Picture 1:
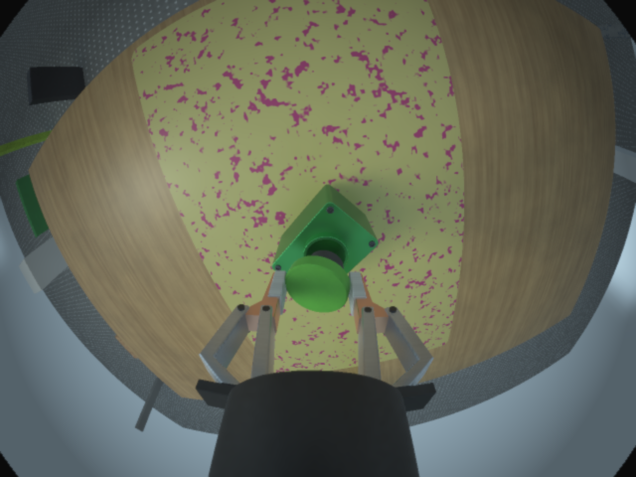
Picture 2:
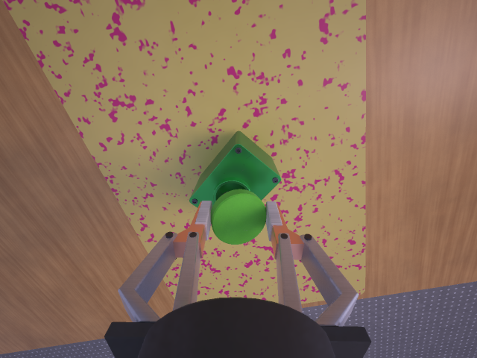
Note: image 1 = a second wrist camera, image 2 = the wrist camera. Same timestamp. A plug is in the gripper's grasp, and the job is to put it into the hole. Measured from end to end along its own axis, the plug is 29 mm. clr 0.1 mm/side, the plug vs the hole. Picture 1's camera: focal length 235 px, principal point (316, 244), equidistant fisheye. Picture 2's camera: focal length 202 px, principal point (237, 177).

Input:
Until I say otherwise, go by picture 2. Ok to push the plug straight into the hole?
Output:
Not yet. Tilt the plug's rear end 15 deg left and 7 deg away from the camera, pivoting on its leading end. Then guide it straight in.
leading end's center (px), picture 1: (326, 265)
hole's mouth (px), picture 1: (325, 257)
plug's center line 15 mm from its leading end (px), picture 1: (320, 277)
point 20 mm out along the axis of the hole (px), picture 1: (326, 271)
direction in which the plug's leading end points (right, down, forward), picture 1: [0.28, -0.54, 0.79]
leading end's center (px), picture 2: (231, 204)
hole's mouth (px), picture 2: (232, 198)
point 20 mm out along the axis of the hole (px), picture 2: (231, 209)
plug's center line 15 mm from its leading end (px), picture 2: (235, 212)
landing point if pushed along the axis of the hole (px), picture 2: (232, 198)
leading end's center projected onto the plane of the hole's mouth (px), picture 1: (325, 257)
